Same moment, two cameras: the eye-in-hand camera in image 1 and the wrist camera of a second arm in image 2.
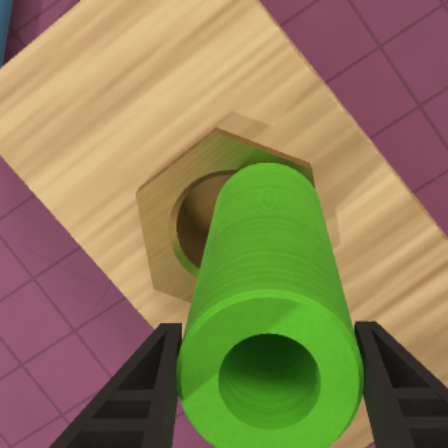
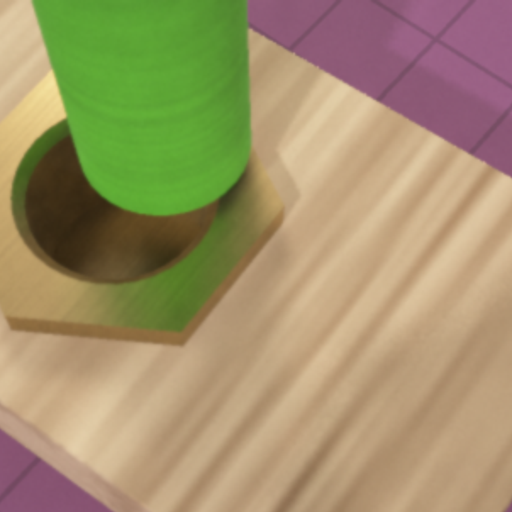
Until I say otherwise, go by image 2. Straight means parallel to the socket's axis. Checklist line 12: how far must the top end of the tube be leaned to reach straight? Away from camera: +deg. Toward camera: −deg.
-2.3°
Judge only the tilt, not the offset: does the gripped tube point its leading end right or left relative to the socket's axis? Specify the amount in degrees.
right, 1.3 deg
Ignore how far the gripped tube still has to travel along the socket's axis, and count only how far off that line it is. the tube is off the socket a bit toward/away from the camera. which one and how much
away, 6 mm
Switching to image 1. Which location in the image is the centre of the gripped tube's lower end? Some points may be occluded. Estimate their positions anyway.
[268, 214]
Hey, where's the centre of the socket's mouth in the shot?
[231, 230]
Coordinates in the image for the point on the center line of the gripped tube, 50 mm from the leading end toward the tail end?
[268, 309]
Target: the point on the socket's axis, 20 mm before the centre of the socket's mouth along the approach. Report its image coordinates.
[228, 265]
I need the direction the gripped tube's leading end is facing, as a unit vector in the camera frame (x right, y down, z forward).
[0.05, -0.13, 0.99]
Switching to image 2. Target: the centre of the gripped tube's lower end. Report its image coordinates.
[165, 141]
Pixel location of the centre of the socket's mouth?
[115, 191]
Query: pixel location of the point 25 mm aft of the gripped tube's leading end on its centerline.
[144, 18]
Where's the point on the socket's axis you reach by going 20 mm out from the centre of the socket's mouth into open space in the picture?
[96, 107]
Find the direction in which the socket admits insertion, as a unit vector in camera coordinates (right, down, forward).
[0.01, 0.35, 0.94]
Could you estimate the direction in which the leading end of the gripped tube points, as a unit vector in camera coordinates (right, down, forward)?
[0.04, 0.38, 0.92]
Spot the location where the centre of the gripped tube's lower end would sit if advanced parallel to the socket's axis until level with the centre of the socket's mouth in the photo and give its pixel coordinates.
[166, 150]
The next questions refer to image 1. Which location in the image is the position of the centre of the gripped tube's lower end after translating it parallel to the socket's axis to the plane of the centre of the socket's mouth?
[267, 211]
